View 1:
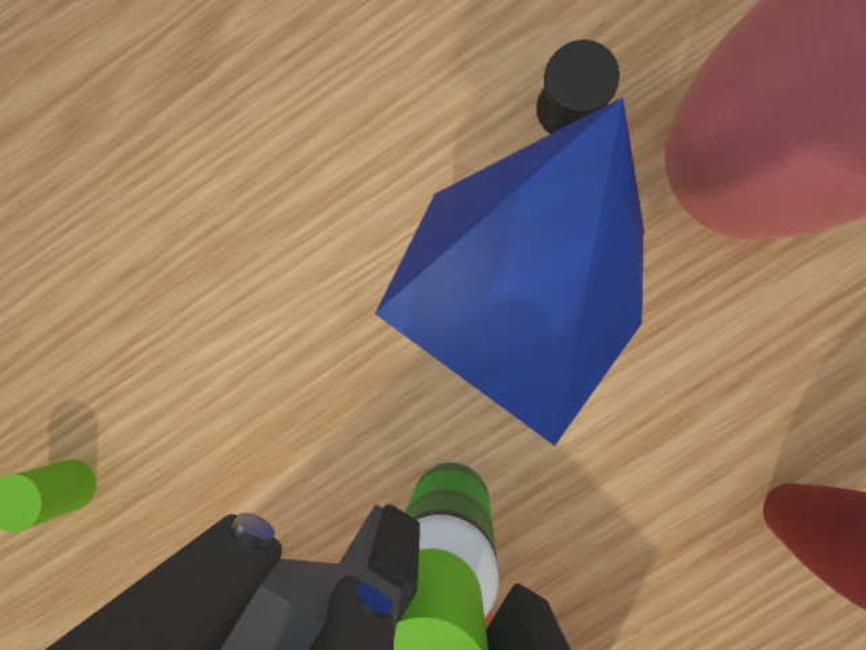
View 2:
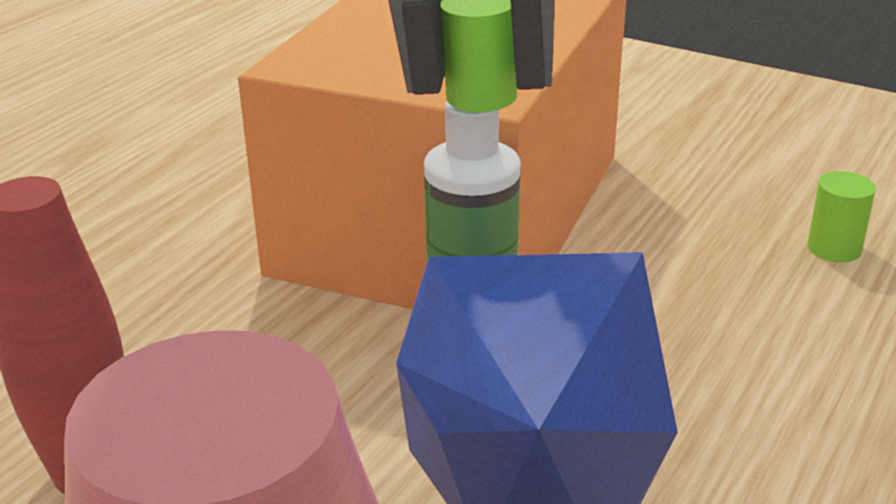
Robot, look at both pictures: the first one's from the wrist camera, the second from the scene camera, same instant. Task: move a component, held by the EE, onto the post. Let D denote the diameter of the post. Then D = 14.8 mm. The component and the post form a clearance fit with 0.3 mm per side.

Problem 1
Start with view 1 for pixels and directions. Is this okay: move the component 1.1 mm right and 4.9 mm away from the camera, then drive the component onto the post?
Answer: No. Swing the component's tail end 2° left, pivoting on its leading end. Then make that move, and push it straight on.
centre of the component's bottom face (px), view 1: [432, 598]
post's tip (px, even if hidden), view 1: [435, 614]
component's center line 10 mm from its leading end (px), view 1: [429, 625]
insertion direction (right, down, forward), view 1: [0.08, 0.04, 1.00]
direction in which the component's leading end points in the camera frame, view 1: [0.04, 0.02, 1.00]
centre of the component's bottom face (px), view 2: [481, 97]
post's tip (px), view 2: [472, 104]
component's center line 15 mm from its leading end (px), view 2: [479, 45]
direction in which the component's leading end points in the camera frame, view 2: [0.04, 0.84, 0.53]
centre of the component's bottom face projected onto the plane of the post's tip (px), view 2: [481, 110]
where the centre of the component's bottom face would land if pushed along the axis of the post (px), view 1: [433, 589]

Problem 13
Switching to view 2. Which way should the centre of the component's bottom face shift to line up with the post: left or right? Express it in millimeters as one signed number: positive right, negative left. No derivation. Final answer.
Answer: -2.6

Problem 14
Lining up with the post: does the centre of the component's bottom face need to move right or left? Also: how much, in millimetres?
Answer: left, 2.6 mm
